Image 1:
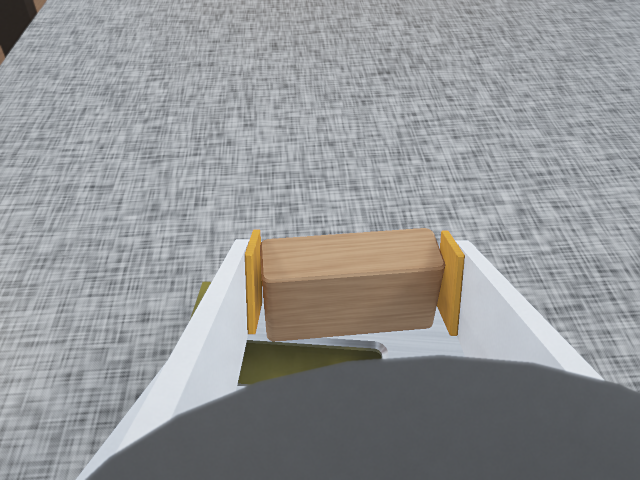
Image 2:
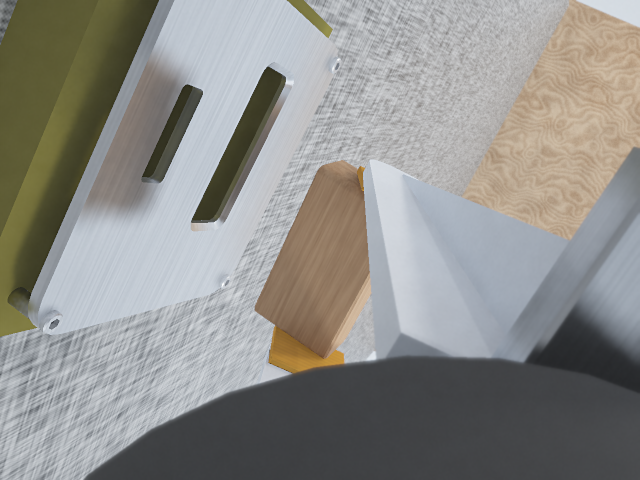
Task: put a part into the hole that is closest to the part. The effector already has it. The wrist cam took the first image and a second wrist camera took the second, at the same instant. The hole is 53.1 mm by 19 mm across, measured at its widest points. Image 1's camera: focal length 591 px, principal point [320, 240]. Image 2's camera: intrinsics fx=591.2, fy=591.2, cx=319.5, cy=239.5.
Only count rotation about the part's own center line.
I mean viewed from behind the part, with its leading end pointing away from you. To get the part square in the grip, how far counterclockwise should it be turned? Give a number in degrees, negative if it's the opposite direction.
-7

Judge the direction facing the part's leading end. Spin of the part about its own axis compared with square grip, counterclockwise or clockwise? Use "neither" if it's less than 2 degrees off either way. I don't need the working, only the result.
Clockwise

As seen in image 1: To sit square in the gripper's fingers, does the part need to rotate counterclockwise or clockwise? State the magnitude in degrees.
Clockwise, 7 degrees

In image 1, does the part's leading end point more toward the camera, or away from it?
Away
